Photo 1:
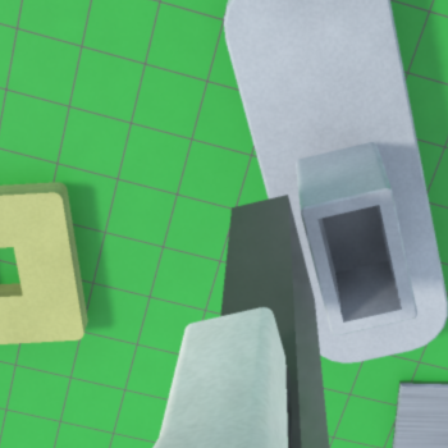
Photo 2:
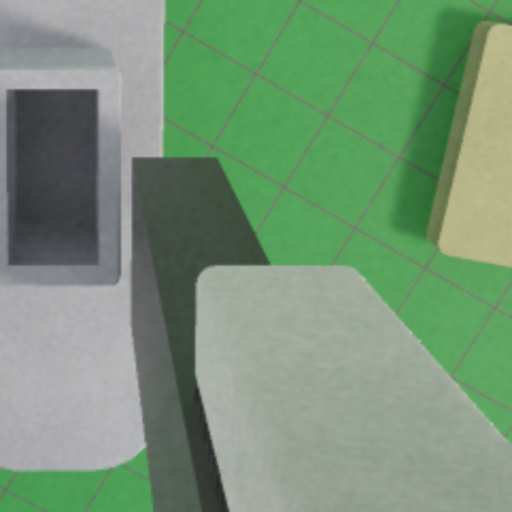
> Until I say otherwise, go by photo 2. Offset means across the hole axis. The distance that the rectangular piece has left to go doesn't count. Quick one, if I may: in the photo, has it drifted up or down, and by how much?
Down, 7.7 mm
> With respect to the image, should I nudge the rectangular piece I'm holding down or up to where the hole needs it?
up
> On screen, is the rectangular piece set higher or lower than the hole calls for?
lower
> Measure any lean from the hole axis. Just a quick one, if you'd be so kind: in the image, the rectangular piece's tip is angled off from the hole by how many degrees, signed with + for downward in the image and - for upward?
-3.3°
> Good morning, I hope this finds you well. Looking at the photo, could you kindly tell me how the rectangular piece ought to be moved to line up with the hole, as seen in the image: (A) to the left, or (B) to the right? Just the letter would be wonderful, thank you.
A
